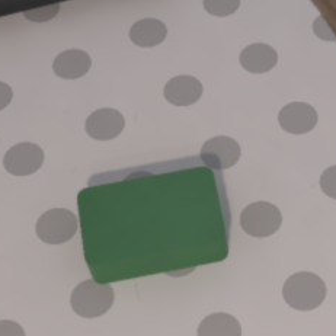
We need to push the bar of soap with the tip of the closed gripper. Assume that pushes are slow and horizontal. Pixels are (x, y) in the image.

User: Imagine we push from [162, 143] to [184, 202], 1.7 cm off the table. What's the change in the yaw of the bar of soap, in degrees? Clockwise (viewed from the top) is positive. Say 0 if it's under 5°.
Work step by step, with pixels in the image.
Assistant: In the image, it goes mostly down.
The center of mass is at [153, 224]. Projected to the push's height, it's at [151, 219].
The push's line passes right of the center of mass.
Pushing down, right of the center of mass, turns it clockwise.
Answer: 19
